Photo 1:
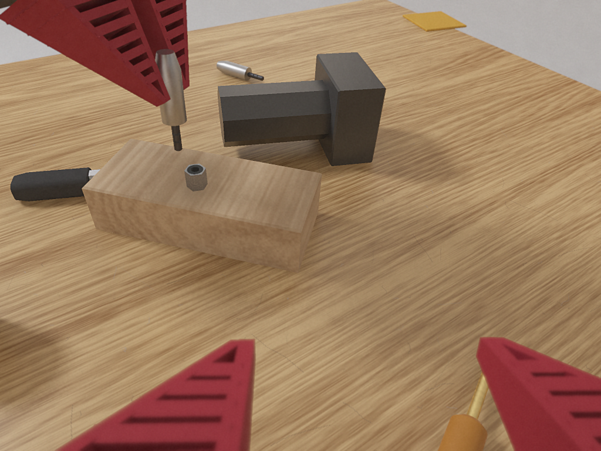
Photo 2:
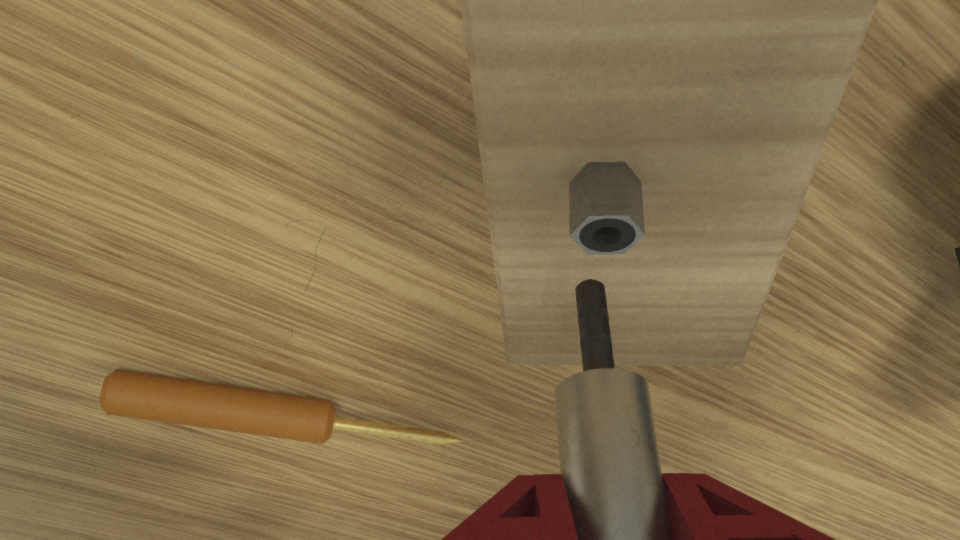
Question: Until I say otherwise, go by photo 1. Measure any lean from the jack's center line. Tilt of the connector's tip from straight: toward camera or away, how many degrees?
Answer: Toward, 4°
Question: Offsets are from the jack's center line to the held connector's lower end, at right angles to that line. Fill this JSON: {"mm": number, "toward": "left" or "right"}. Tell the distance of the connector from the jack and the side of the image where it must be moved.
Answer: {"mm": 6.0, "toward": "right"}
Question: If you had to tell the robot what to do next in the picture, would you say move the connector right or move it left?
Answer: I'd say move it right.
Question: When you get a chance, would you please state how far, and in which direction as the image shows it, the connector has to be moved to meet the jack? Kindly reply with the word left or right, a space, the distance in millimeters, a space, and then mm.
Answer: right 6.0 mm
